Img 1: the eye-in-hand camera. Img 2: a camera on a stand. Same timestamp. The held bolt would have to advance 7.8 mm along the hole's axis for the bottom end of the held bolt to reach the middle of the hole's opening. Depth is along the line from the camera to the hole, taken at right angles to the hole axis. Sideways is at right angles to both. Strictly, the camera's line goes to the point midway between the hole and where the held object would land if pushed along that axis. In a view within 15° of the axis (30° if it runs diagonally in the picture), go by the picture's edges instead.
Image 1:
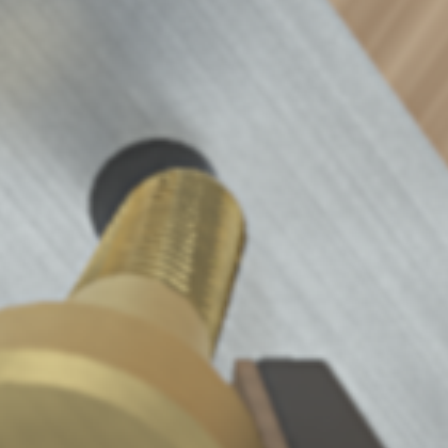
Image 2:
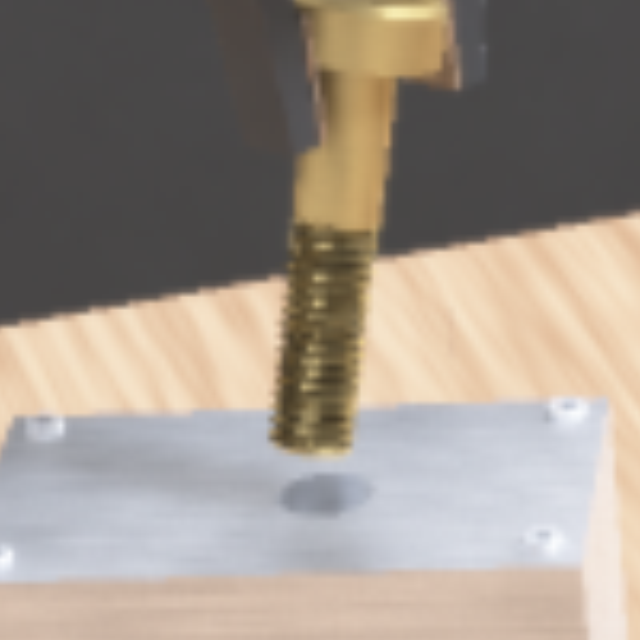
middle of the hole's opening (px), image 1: [155, 203]
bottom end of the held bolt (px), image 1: [183, 230]
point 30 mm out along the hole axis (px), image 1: [202, 320]
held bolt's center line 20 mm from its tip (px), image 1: [152, 300]
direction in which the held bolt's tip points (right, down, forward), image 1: [0.28, -0.38, 0.88]
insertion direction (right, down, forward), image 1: [0.02, -0.42, 0.91]
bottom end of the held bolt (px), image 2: [310, 445]
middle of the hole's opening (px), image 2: [325, 494]
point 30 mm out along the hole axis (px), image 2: [301, 289]
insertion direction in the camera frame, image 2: [0.06, 0.83, 0.55]
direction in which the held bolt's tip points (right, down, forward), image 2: [-0.15, 0.91, 0.40]
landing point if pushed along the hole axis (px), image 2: [316, 498]
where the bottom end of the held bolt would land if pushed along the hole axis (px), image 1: [171, 204]
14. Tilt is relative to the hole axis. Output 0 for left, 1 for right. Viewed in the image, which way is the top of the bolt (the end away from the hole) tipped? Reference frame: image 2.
1
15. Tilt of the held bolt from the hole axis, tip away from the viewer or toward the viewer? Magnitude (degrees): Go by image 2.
8° toward
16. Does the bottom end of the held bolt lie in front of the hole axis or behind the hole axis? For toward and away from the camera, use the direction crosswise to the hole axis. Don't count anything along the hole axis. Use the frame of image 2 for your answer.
in front
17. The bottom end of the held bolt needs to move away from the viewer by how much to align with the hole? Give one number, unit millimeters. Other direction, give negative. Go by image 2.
1.0
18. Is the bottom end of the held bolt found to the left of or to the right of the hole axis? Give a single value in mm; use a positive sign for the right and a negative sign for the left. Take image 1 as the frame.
1.5
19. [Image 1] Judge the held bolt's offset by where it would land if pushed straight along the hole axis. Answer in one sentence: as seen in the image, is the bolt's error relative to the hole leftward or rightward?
Its error is rightward.
